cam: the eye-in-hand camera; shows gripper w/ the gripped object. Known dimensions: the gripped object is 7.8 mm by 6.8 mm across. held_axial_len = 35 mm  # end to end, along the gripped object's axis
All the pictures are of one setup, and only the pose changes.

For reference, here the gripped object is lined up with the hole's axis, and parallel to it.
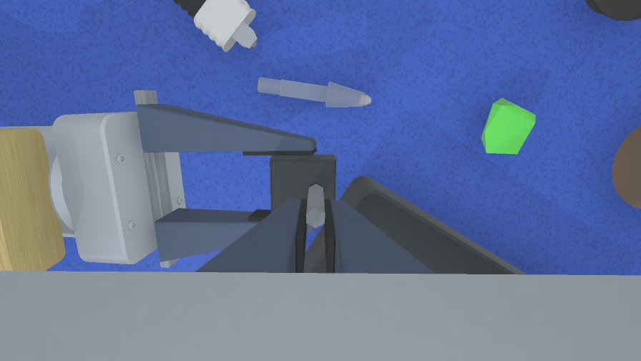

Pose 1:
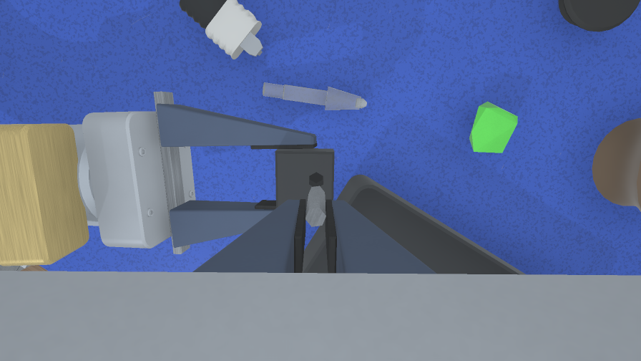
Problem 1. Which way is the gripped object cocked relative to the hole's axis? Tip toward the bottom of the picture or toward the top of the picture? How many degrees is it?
0 deg
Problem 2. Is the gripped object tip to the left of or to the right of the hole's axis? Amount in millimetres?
0.2 mm right
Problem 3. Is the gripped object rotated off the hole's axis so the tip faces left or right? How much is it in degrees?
1 deg right
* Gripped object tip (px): (316, 193)
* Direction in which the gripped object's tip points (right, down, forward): [0.00, -0.21, 0.98]

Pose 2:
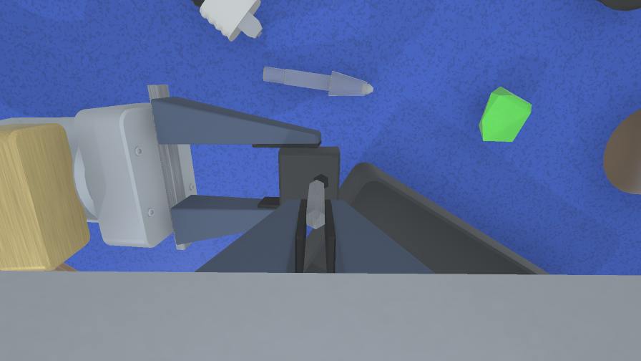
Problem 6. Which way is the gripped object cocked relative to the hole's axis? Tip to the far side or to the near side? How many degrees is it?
0 deg
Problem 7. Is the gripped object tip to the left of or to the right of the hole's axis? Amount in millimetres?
2.1 mm left
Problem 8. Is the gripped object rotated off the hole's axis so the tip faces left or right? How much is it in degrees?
1 deg right
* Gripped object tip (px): (316, 187)
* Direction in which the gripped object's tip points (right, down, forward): [0.01, -0.31, 0.95]

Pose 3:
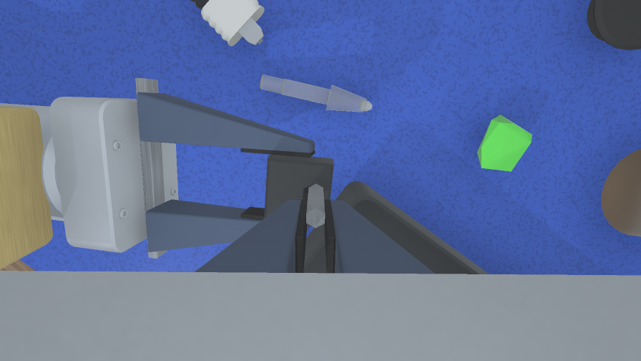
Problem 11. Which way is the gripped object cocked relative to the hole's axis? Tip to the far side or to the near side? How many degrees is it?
0 deg
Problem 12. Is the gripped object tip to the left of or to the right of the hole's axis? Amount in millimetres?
2.3 mm right
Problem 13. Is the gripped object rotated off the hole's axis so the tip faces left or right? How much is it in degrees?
0 deg
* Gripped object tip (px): (315, 191)
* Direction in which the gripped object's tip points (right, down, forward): [-0.01, -0.24, 0.97]

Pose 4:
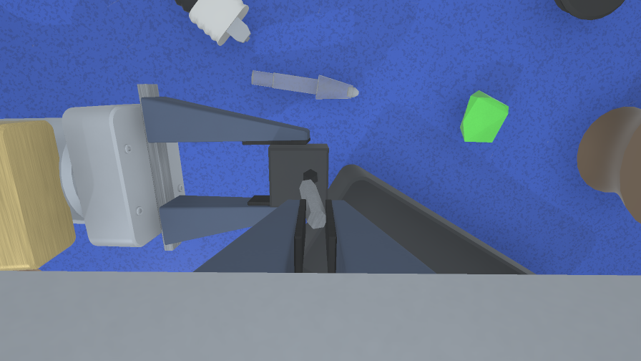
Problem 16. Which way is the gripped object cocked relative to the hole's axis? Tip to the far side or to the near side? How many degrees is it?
4 deg to the near side
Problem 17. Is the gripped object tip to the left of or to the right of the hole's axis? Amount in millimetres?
1.8 mm left
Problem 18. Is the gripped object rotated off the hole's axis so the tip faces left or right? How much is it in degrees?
5 deg left
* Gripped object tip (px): (307, 186)
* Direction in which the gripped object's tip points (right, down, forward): [-0.13, -0.32, 0.94]

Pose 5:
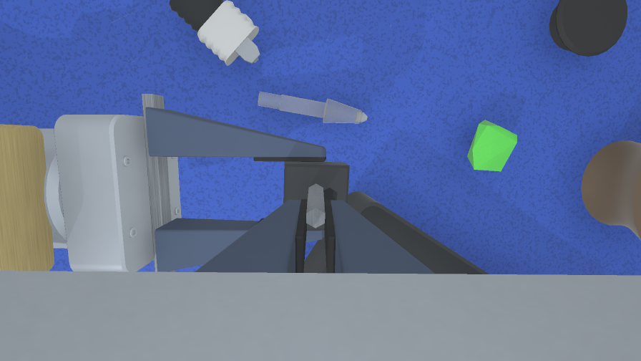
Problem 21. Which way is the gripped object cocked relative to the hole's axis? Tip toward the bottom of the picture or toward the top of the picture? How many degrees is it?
5 deg up
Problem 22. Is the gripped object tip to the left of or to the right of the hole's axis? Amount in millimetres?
6.3 mm left
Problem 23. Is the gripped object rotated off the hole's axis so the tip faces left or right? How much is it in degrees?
5 deg right
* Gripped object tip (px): (315, 191)
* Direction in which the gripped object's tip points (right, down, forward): [-0.01, -0.24, 0.97]

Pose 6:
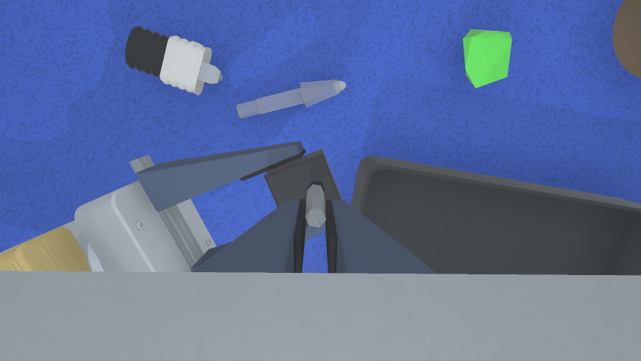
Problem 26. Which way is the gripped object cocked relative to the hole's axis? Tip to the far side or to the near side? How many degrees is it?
0 deg
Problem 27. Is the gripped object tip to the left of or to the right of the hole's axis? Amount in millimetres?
0.3 mm left
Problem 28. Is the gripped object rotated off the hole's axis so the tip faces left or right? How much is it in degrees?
0 deg
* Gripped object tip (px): (315, 191)
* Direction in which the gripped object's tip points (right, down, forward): [-0.01, -0.24, 0.97]

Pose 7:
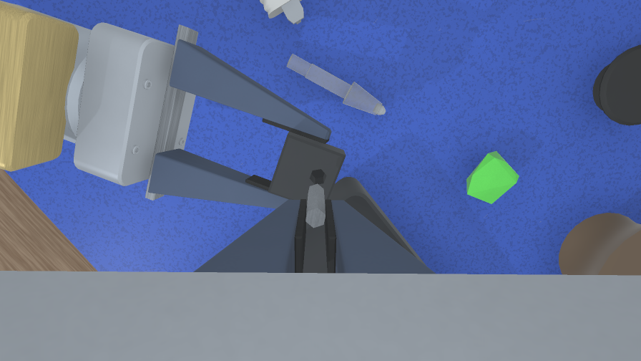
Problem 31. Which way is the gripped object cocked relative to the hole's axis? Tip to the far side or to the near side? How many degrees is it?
2 deg to the far side
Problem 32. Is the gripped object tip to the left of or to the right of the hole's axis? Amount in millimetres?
1.0 mm left
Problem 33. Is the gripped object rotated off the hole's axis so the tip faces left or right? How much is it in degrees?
0 deg
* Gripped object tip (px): (315, 191)
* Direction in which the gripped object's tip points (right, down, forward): [-0.01, -0.24, 0.97]
